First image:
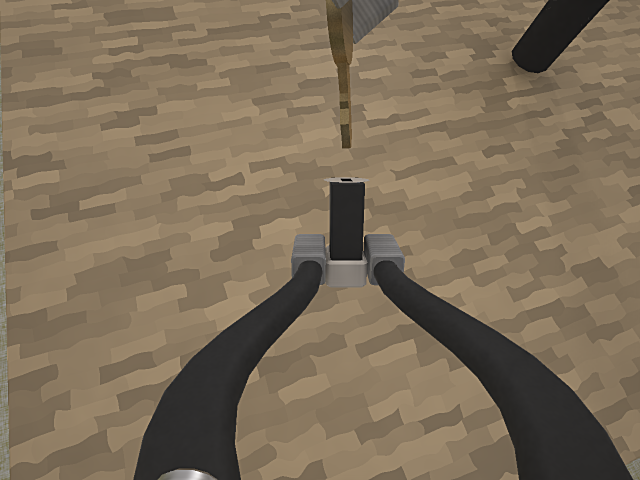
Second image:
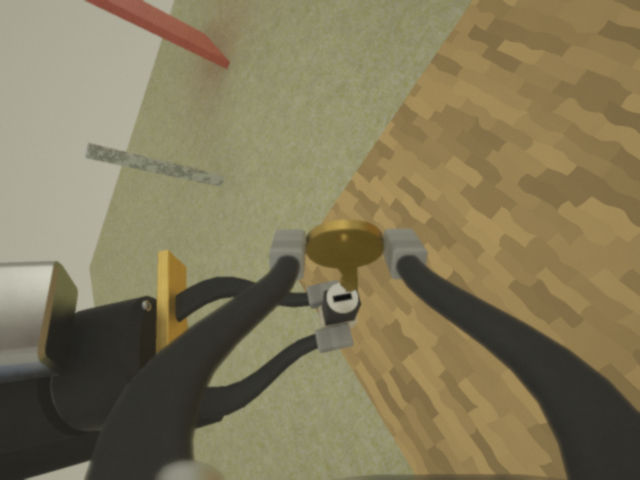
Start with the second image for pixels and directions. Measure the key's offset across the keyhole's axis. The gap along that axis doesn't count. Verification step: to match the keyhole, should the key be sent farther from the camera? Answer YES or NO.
NO
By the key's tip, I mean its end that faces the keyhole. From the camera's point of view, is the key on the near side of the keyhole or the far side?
The far side.
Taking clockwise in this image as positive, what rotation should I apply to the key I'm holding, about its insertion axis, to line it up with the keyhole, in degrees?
-11°
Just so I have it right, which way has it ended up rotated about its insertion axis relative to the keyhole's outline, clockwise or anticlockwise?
Clockwise
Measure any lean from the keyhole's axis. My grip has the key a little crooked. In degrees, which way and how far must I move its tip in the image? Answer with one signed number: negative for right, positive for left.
9°
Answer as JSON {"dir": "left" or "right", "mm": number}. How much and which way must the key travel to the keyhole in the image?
{"dir": "left", "mm": 1.6}
